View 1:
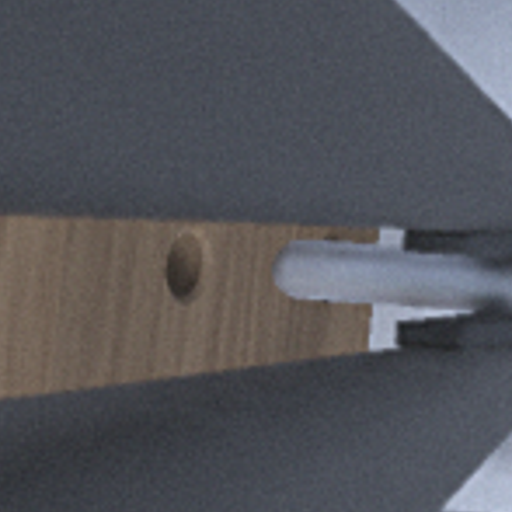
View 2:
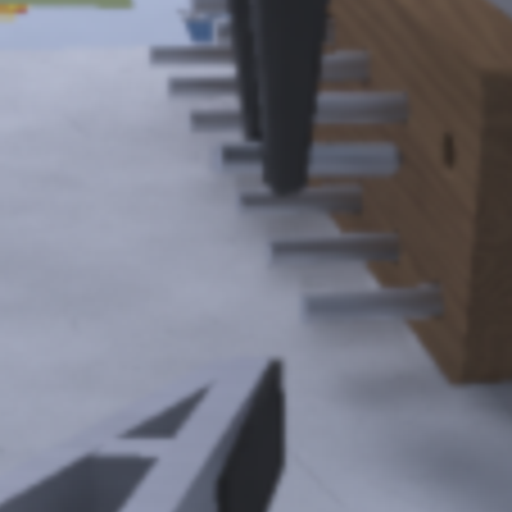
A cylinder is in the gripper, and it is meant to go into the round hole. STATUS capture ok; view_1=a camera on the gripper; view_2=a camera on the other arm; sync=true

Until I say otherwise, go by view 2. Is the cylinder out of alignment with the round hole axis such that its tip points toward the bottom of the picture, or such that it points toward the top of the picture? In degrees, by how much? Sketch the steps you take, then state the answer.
Tip at (402, 159)
30 mm back along its center line: (233, 158)
If it were straight, that would be at (233, 165)
The difference has a component of 6.8 px toward the top of the picture
At about 5.97 px/mm, that's 6.8 / 5.97 = 1.1 mm
Its tail end leans asin(1.1 / 30) = 2° that way, so its tip points toward the bottom of the picture
=> Down, 2 degrees

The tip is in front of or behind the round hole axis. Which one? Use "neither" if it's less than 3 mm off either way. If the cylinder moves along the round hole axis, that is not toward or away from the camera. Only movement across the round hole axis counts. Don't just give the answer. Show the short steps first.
View 2: tip at (402, 159), round hole at (447, 153)
View 1: tip at (276, 266), round hole at (189, 265)
Let g be the gap along the axis, d the offset away from view 2's camera, and s the offset downward in view 2
s ≈ 0.8 mm
In view 2 it looks 8.0 mm out along the axis: 0.95 g + 0.31 d = 8.0
In view 1 it looks -0.5 mm across the axis (down is positive): 0.94 d - 0.35 s = -0.5
Solving: g = 8.5 mm, d = -0.2 mm
=> neither

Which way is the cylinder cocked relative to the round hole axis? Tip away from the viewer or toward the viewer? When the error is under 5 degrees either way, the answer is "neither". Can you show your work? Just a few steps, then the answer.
If it were straight, the cylinder would be seen about 73° from end-on
It's seen about 73° from end-on
Its tail end leans 73 - 73 = 0°
=> neither

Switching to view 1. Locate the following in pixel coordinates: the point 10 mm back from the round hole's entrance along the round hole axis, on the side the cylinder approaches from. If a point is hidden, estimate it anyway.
(287, 273)

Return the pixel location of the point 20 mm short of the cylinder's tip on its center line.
(475, 282)

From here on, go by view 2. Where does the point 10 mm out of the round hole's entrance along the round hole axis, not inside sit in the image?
(393, 155)

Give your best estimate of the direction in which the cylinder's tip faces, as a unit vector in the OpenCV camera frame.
[0.95, -0.02, 0.31]

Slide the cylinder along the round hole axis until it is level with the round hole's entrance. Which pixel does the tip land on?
(448, 158)

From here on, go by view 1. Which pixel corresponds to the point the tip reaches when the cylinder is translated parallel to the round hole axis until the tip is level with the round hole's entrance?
(193, 260)
